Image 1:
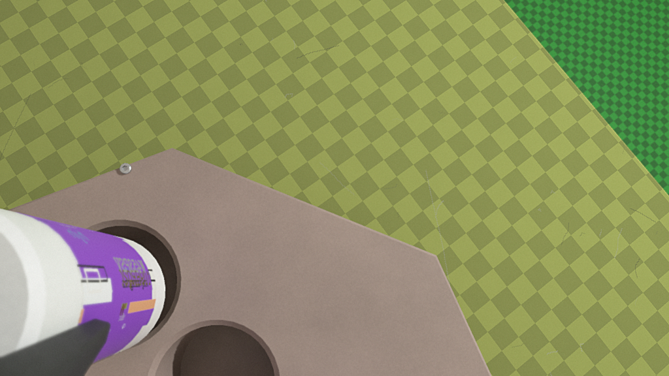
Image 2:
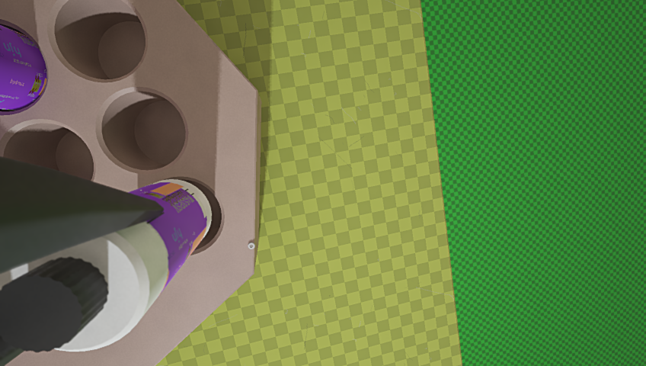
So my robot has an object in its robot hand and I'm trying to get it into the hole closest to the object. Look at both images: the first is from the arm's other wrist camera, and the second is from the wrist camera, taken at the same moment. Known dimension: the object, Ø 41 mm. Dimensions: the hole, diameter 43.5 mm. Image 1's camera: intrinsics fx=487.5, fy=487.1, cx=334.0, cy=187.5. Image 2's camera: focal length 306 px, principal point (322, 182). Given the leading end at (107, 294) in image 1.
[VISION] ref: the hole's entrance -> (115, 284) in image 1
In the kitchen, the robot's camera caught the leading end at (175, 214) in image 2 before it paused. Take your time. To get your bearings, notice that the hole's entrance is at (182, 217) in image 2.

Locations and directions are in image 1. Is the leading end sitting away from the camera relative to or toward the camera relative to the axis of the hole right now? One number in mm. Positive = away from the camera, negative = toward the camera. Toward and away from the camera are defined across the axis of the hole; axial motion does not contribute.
1.0
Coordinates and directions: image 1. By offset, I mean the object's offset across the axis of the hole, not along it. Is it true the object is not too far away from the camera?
No
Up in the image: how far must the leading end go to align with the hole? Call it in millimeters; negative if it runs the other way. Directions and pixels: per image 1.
3.6
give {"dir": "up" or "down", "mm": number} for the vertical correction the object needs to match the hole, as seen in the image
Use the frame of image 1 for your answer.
{"dir": "up", "mm": 3.6}
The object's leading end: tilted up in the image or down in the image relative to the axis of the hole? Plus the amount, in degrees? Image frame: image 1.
1 deg up
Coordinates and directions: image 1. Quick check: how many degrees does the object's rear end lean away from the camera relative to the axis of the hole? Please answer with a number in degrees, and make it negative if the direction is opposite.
-1
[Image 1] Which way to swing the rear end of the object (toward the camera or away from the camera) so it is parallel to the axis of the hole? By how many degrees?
1 deg away
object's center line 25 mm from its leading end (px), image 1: (77, 296)
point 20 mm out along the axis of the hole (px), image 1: (91, 283)
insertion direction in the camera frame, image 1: [-0.06, 0.20, 0.98]
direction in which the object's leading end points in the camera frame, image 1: [-0.08, 0.18, 0.98]
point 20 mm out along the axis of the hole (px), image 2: (170, 226)
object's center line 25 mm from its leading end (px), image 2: (157, 227)
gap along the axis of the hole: 3.3 mm
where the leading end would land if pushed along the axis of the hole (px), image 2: (176, 213)
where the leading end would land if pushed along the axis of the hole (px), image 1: (111, 294)
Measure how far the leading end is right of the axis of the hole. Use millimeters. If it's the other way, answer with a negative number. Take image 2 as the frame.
-2.9
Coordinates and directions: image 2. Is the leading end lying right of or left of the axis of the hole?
left
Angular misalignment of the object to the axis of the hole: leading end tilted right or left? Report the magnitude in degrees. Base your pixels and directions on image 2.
1 deg right
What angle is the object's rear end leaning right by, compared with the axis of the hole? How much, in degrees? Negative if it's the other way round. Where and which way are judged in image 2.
-1
